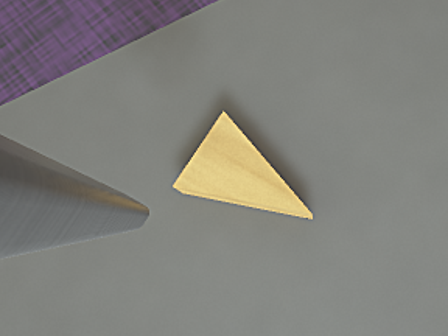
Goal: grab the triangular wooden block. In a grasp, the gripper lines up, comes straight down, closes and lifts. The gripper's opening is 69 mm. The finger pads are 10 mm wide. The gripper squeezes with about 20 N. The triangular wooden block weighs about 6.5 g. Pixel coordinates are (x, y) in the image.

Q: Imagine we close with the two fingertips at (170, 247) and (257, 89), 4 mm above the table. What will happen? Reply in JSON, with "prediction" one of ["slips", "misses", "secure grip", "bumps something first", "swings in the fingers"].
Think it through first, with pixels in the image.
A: Way in: clear.
The fingers overlap it by 10 mm from their tips.
Width at the pads: 31 mm
Once gripped, the pads press on it about 20° from head-on.
Weight: about 6.5 g
Center of mass: (238, 173), 11 mm horizontally from the middle of where it's gripped
The pads can hold that.
Answer: {"prediction": "secure grip"}
